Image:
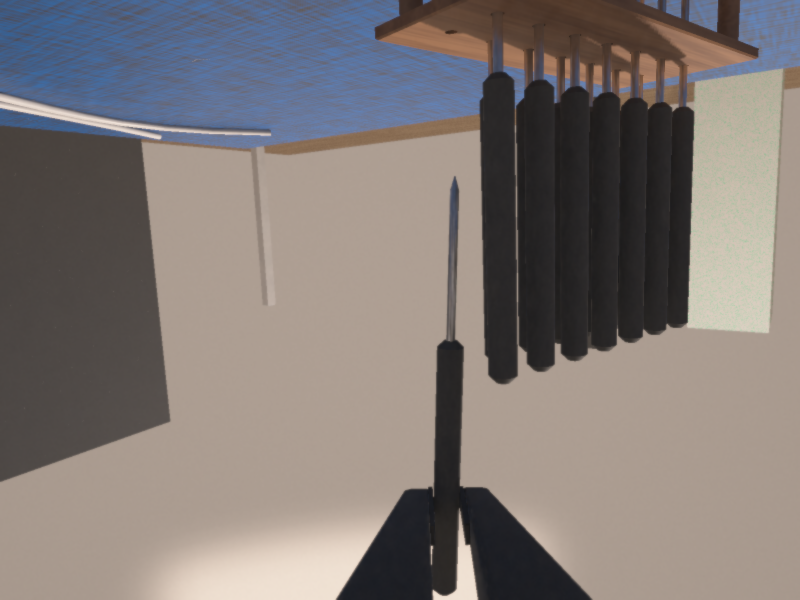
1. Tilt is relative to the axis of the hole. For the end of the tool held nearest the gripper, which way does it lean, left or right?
left
